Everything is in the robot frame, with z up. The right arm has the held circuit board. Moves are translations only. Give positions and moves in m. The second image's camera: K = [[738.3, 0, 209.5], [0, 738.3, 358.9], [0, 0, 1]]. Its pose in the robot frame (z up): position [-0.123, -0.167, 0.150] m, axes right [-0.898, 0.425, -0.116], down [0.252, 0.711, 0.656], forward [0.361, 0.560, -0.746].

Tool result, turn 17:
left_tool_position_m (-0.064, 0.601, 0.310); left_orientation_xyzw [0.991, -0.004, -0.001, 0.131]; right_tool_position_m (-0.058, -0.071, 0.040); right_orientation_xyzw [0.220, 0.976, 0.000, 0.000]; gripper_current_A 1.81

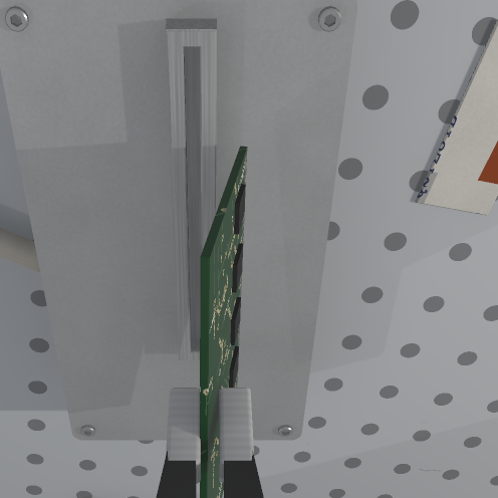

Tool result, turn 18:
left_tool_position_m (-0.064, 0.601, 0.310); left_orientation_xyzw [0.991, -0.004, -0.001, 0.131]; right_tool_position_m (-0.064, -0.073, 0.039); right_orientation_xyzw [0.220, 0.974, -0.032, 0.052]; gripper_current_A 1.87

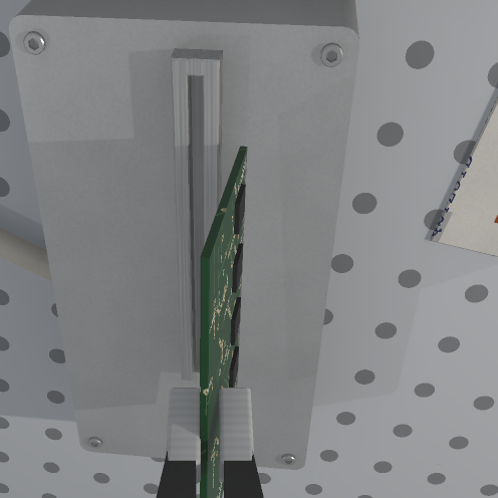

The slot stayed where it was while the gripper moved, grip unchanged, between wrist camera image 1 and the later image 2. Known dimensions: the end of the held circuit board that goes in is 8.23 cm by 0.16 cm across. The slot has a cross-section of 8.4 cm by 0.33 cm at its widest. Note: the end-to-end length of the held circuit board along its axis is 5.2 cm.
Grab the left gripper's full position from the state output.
(-0.064, 0.601, 0.310)
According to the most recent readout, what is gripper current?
1.87 A
